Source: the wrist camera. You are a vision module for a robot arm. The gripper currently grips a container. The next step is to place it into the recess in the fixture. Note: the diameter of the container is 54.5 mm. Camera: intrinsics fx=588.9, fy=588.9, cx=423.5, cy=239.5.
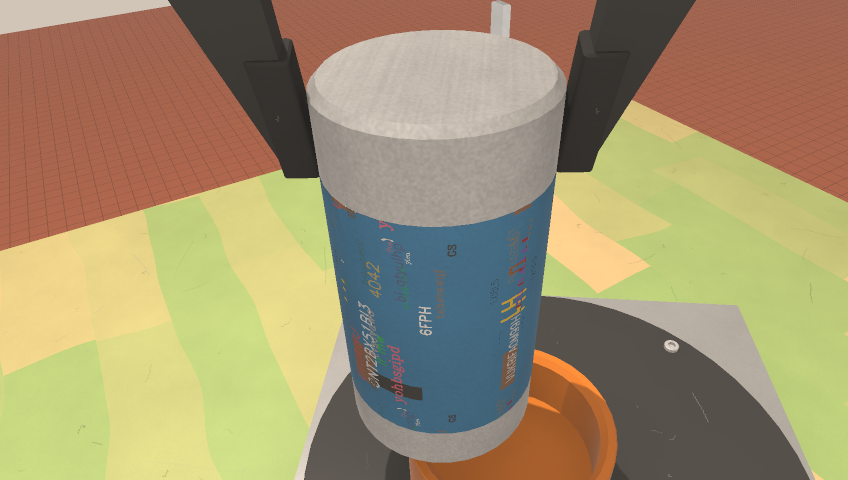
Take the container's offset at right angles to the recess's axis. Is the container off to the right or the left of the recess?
It's off to the left.
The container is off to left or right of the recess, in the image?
Left
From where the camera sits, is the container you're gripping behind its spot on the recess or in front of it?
Behind
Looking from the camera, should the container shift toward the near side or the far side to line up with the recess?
Near side
